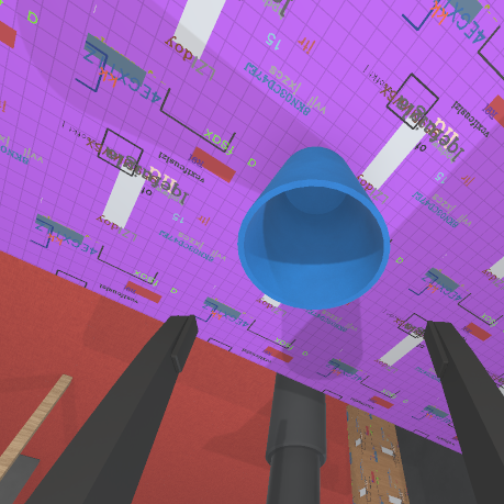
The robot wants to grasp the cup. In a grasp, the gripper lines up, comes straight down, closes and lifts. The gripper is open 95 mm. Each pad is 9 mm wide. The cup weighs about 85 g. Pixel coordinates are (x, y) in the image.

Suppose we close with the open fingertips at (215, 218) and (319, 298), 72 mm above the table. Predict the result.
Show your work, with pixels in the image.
Way in: clear.
The fingers overlap it by 35 mm from their tips.
They meet a corner or a slope.
That's too steep for friction to hold.
Answer: It slips out as the fingers close.
